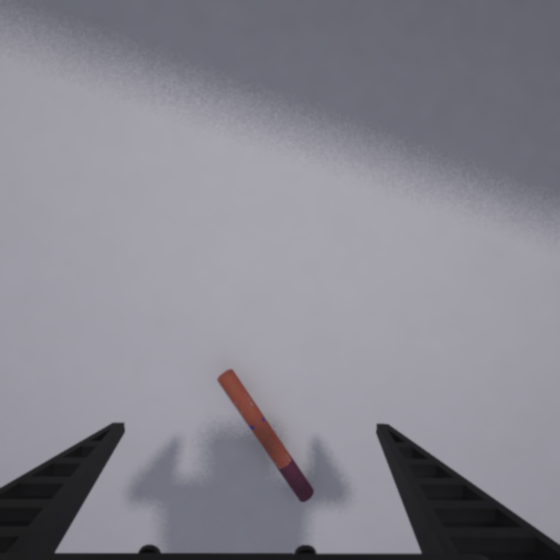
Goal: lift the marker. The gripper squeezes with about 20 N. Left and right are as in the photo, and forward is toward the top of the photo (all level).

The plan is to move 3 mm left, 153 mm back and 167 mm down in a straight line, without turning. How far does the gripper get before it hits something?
All the way
